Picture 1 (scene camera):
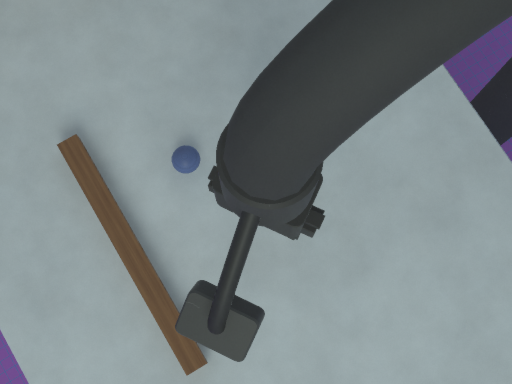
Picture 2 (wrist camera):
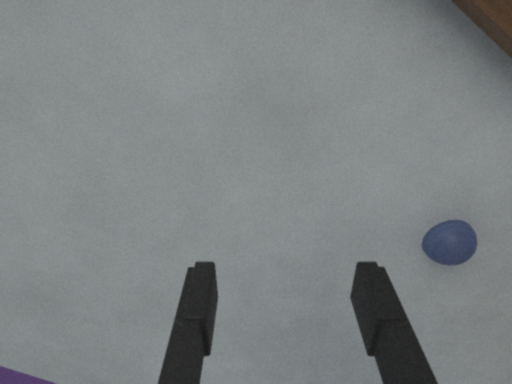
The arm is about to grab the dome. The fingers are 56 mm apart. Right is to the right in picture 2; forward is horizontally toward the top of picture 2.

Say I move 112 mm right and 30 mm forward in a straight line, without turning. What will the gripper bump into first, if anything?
Nothing
